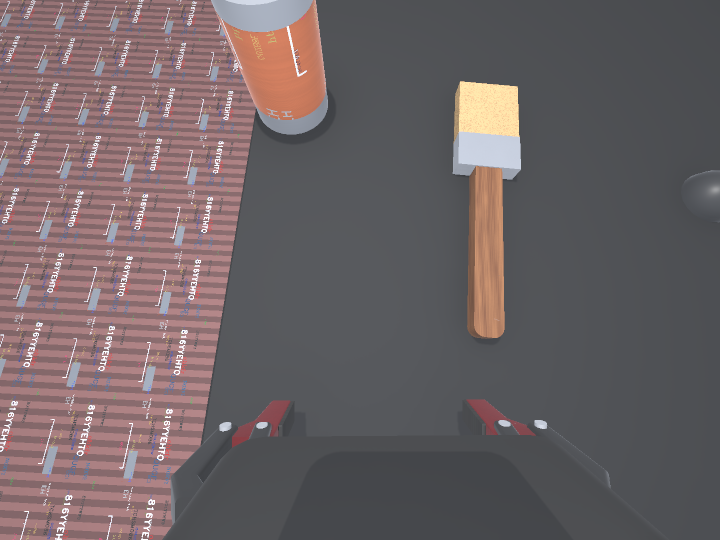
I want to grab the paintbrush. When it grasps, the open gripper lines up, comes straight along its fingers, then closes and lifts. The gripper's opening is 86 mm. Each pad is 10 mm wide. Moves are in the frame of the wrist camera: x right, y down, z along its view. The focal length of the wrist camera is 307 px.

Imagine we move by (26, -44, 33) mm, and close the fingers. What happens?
A finger hits the paintbrush on the way in.
